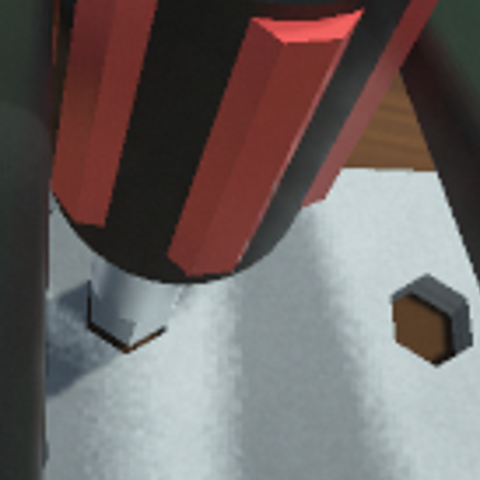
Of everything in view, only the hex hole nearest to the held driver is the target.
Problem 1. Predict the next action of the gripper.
It's lined up and straight, so guide it straight in.
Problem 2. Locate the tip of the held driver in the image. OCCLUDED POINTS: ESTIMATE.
(128, 300)
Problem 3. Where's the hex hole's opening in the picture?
(126, 306)
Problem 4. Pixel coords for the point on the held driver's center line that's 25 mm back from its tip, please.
(151, 226)
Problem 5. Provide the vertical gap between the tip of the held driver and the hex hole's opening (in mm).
3
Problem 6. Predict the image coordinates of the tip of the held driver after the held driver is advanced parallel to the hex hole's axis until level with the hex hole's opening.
(126, 307)
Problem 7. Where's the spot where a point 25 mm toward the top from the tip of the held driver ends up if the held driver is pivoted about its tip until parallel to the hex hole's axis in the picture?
(152, 227)
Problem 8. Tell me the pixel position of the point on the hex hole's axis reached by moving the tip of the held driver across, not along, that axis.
(128, 300)
